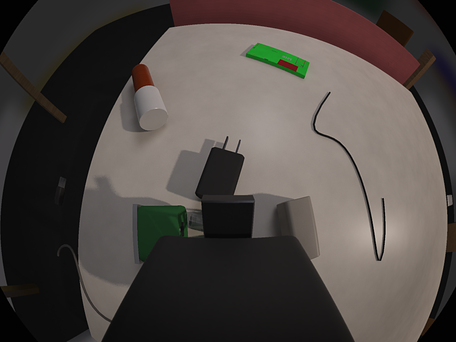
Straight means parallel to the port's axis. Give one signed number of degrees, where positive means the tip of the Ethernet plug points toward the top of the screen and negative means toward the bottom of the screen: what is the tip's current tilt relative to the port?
15
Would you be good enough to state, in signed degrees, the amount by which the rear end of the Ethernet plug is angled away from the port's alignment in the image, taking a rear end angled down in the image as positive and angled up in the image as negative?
+15°
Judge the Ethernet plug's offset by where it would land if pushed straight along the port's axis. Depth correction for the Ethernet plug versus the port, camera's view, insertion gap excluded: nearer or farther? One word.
nearer
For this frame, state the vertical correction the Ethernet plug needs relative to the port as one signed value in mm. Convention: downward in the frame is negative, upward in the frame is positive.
-7.6 mm
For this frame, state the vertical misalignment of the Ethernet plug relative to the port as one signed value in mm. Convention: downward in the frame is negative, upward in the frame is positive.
+7.6 mm
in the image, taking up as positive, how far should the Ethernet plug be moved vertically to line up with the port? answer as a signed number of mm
-7.6 mm
